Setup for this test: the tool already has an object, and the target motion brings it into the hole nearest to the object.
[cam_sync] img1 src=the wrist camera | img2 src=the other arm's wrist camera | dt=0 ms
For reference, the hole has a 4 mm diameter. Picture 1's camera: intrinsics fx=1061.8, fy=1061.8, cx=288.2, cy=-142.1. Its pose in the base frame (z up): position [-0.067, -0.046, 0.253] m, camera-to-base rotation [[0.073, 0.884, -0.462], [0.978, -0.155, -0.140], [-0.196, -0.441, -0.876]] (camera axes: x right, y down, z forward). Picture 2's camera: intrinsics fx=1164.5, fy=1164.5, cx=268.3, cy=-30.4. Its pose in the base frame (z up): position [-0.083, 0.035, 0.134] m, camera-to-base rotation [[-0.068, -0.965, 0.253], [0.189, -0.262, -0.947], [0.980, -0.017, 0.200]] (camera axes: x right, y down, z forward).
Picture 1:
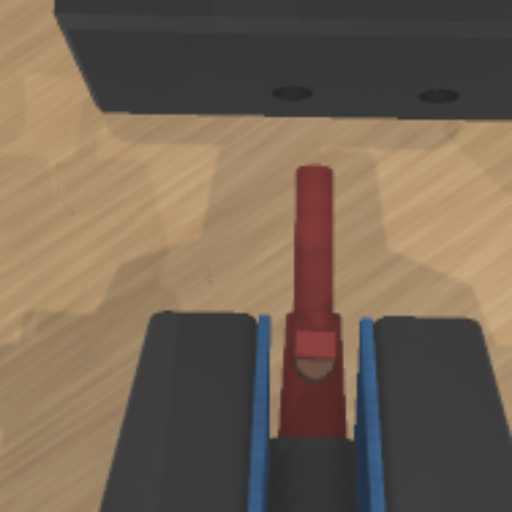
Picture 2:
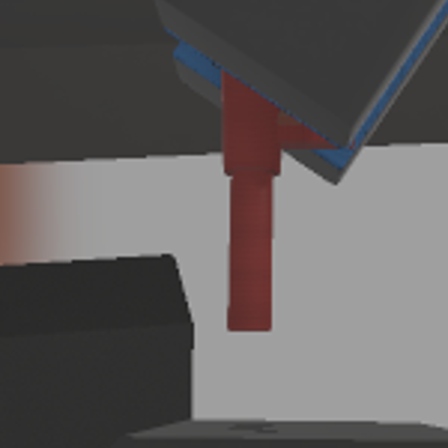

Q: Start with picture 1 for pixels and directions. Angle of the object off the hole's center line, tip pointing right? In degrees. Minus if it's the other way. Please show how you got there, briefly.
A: Tip at (314, 170)
20 mm back along its center line: (312, 407)
If it were straight, that would be at (312, 407)
The difference has a component of 0.0 px right
At about 11.85 px/mm, that's 0.0 / 11.85 = 0.0 mm
Its back end leans asin(0.0 / 20) = 0° that way
Answer: 0

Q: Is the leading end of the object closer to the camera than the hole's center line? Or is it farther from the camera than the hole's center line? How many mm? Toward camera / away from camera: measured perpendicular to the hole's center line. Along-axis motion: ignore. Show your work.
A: Picture 1: tip at (314, 170), hole at (292, 93)
Picture 2: tip at (249, 330), hole at (259, 425)
Let g be the gap along the axis, d the offset away from picture 1's camera, and s the offset to the right in picture 1
s ≈ 2.2 mm
In picture 1 it looks 7.0 mm out along the axis: 0.94 g + 0.34 d = 7.0
In picture 2 it looks -0.9 mm across the axis (right is positive): -1.0 d - 0.01 s = -0.9
Solving: g = 7.1 mm, d = 0.9 mm
Answer: farther, 0.9 mm

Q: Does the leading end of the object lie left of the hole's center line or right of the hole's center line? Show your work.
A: Tip at (314, 170), hole at (292, 93)
Gap along the axis ≈ 7.2 mm
Pushed straight in, it lands at (315, 96)
Its miss has a component of 22.7 px right
Scale that way ≈ 10.24 px/mm
Offset = 22.7 / 10.24 = 2.2 mm
Answer: right
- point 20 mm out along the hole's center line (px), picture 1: (288, 314)
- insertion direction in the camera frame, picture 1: [0.02, -0.85, 0.53]
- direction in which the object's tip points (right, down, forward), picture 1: [0.02, -0.85, 0.53]
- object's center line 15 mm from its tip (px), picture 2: (252, 147)
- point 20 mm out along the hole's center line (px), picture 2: (262, 177)
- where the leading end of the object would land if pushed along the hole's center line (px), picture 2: (247, 425)
